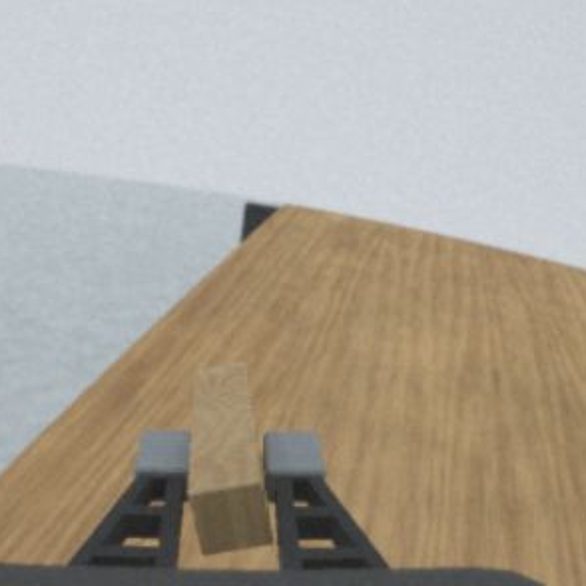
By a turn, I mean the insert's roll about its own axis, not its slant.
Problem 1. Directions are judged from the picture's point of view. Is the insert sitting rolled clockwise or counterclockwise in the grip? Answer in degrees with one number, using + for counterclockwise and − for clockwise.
+11

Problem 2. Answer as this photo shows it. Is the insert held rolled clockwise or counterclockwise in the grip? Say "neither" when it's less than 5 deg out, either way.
Counterclockwise

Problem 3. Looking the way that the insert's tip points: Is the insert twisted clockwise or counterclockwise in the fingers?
Counterclockwise

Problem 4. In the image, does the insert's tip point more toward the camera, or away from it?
Away

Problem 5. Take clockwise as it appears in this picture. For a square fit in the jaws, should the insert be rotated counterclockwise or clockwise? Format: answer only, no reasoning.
Clockwise
